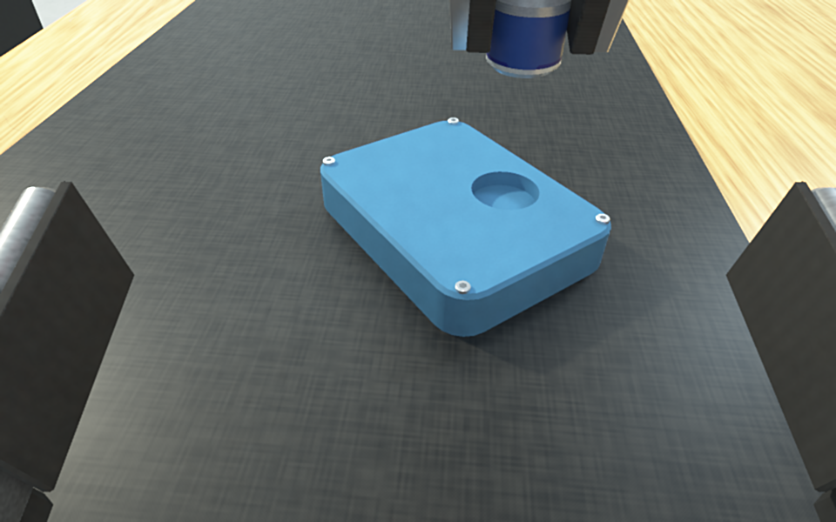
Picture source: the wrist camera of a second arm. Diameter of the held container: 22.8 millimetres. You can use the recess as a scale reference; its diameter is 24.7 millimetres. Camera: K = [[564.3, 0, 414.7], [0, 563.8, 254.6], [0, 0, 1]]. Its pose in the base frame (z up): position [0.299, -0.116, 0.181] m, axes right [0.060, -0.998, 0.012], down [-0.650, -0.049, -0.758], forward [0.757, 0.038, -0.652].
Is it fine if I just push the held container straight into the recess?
Yes. It's lined up and straight, so guide it straight in.

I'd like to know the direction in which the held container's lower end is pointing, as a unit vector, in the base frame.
[0.01, -0.01, -1.00]

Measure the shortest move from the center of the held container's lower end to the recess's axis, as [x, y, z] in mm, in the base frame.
[0.0, -0.1, 0.0]
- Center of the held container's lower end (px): (522, 65)
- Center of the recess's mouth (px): (505, 189)
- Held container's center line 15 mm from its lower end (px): (528, 15)
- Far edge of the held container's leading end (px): (523, 53)
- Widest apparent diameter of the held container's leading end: 61 px
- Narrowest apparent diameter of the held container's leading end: 24 px
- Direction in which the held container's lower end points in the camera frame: [0.00, 0.75, 0.66]
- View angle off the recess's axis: 57°
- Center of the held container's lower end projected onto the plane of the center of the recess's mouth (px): (504, 189)
